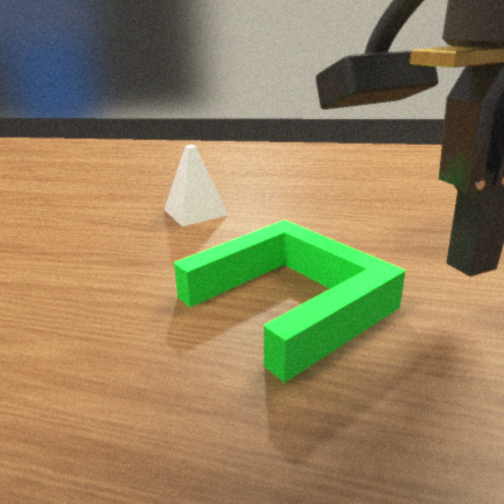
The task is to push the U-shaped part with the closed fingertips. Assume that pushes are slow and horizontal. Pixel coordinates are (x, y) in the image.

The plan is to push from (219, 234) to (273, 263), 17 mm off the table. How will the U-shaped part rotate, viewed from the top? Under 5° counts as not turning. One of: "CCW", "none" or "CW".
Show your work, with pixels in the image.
In the image, it goes mostly right.
The center of mass is at (296, 278). Projected to the push's height, it's at (297, 273).
The push's line passes through the center of mass.
Pushing right, through the center of mass, slides it with almost no turn.
Answer: none
